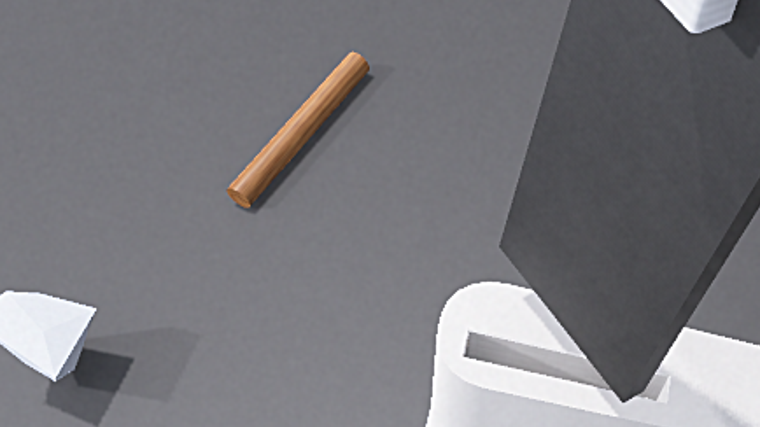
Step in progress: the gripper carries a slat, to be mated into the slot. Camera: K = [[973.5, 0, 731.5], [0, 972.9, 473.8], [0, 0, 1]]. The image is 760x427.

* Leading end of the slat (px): (570, 319)
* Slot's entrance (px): (569, 366)
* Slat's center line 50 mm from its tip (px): (642, 157)
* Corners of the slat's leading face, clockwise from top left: (498, 247), (521, 237), (643, 392), (622, 404)
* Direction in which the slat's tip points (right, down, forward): [-0.37, 0.41, 0.83]
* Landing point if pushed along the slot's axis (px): (563, 343)
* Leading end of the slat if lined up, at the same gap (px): (577, 343)
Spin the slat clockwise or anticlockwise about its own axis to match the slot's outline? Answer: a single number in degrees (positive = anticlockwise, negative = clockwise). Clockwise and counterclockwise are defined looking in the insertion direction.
+44
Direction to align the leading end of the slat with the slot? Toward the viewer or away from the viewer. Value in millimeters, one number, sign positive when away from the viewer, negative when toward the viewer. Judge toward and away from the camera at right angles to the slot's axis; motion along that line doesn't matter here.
-5.2
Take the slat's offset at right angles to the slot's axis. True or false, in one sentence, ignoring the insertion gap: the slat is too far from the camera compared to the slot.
True, it is too far from the camera.
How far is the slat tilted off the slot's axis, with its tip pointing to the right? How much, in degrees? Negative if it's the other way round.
-4
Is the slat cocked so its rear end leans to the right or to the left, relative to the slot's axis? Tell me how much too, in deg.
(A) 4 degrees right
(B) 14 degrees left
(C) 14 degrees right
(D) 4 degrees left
A
